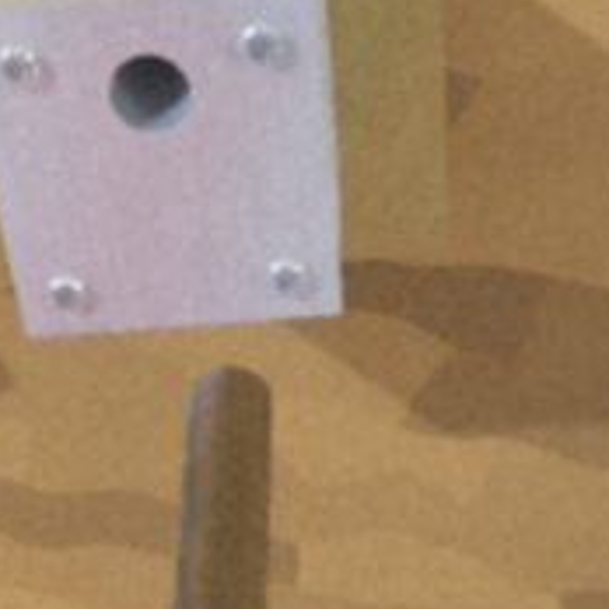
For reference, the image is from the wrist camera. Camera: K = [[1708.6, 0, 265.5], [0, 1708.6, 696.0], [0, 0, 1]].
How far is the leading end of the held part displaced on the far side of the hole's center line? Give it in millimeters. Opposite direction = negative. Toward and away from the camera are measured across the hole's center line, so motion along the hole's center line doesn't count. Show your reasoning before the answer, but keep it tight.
Tip at [230, 394], hole at [150, 93]
Gap along the axis ≈ 35.6 mm
Pushed straight in, it lands at [241, 181]
Its miss has a component of 77.5 px farther from the camera
Scale that way ≈ 9.11 px/mm
Offset = 77.5 / 9.11 = 8.5 mm
So: 8.5
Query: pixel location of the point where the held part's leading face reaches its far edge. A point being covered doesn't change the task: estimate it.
[227, 419]
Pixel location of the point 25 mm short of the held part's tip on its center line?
[220, 588]
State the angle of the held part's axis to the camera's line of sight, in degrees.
37°
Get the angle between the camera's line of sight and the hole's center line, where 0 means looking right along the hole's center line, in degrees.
28°
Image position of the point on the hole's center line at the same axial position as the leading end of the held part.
[123, 301]
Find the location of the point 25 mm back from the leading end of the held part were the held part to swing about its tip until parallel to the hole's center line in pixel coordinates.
[220, 589]
